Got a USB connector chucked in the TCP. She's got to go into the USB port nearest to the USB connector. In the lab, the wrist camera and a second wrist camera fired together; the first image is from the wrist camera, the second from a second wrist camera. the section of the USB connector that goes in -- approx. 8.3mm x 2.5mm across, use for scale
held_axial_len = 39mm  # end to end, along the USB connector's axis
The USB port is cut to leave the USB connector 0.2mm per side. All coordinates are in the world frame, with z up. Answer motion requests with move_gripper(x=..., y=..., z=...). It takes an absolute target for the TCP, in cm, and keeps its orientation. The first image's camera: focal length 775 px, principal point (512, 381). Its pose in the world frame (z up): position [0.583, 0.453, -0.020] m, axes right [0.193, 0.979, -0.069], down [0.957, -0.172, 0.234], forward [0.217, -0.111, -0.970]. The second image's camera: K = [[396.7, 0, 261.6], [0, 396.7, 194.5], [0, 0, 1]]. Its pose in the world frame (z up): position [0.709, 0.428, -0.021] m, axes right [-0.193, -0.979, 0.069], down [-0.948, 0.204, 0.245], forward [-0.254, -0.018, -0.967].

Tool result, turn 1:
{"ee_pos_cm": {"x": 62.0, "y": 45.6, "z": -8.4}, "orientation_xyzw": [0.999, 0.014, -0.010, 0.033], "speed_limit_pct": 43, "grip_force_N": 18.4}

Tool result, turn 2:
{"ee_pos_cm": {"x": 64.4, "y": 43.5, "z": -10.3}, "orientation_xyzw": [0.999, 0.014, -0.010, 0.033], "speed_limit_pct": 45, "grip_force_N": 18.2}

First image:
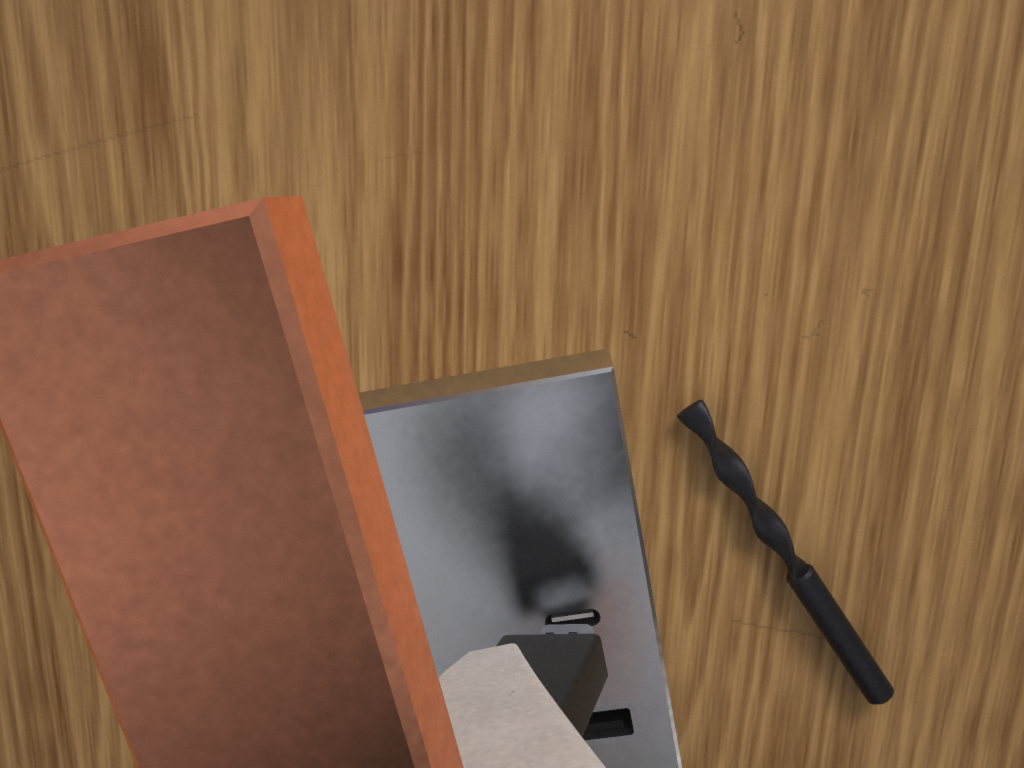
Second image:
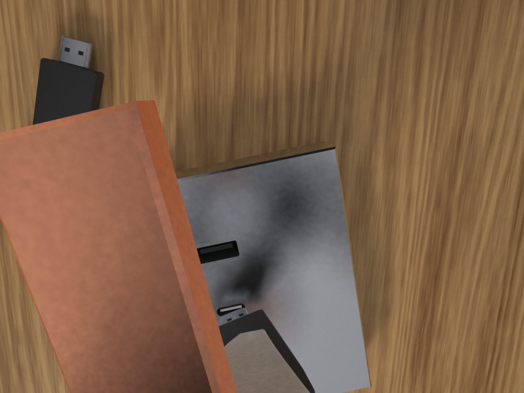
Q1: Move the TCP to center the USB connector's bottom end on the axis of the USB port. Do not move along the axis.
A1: move_gripper(x=64.4, y=43.6, z=-10.3)
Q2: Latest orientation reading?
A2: [0.999, 0.014, -0.010, 0.033]
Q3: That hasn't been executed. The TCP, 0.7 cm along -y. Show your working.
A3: Now at {"x": 64.4, "y": 43.5, "z": -10.3}
Move by {"x": 0.0, "y": -0.7, "z": 0.0}
x: 64.4 + 0.0 = 64.4
y: 43.5 - 0.7 = 42.8
z: -10.3 + 0.0 = -10.3
Answer: move_gripper(x=64.4, y=42.8, z=-10.3)
